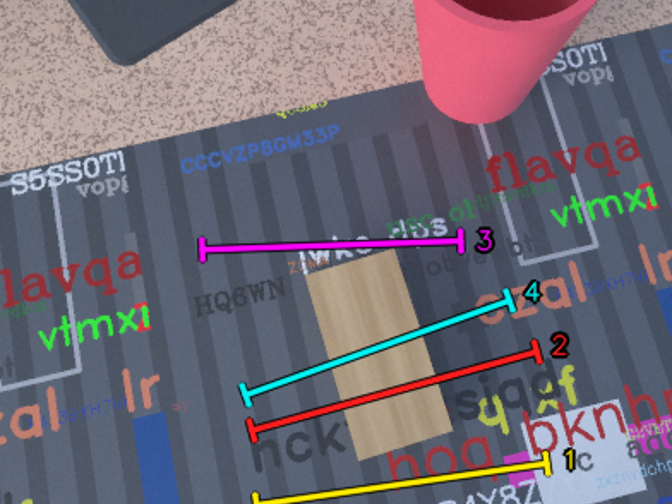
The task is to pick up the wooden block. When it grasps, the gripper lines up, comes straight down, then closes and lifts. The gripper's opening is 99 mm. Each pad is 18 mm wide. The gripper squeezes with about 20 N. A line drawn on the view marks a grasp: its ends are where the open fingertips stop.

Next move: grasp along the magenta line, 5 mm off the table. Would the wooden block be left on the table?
Yes.
